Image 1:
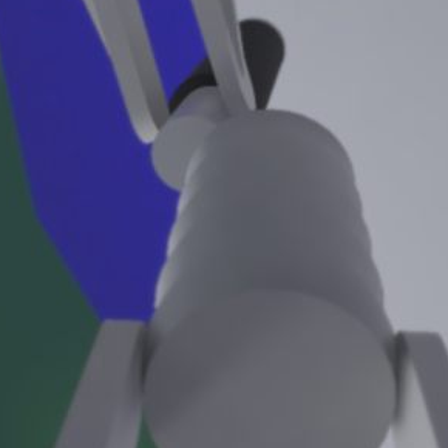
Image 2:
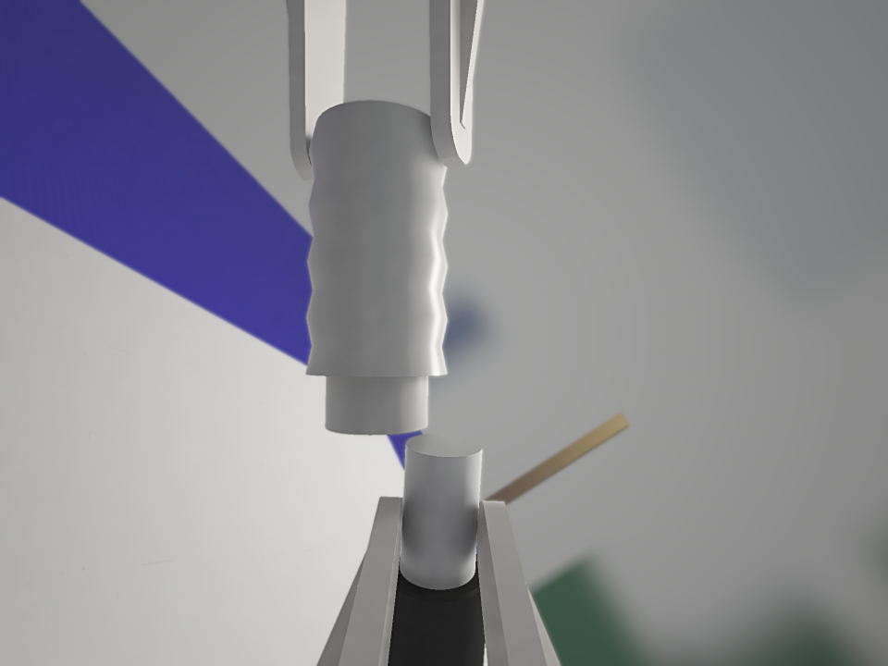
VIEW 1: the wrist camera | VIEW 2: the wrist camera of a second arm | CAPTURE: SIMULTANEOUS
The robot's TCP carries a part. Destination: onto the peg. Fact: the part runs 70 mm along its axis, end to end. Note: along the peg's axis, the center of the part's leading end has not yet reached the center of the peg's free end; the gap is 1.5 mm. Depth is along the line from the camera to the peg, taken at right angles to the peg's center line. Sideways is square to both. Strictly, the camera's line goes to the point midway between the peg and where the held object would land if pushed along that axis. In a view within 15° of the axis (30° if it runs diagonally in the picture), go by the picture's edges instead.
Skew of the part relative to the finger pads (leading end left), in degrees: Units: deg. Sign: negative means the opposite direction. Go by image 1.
0

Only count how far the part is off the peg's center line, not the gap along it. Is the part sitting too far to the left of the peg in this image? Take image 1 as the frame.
No

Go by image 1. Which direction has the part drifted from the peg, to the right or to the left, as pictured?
It has drifted to the right.

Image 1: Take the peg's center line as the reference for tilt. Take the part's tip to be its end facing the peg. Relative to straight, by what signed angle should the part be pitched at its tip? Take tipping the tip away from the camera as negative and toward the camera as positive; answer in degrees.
-3°

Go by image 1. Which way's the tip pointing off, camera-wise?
Toward the camera.

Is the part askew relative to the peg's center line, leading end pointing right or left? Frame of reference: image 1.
Left

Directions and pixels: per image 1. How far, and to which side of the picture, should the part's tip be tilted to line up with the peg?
6° to the right
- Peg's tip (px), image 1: (191, 155)
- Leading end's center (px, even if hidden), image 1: (270, 163)
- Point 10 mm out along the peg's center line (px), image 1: (182, 170)
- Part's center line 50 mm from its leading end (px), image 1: (270, 302)
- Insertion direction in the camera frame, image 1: [0.07, -0.17, 0.98]
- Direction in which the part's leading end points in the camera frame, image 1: [-0.01, -0.26, 0.97]
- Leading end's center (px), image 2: (377, 426)
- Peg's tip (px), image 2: (444, 444)
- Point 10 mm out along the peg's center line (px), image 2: (446, 399)
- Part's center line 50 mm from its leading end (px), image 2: (379, 217)
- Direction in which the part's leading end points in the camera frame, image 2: [0.00, 1.00, -0.05]
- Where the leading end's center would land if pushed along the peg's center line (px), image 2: (376, 433)
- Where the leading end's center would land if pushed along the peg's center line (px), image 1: (271, 161)
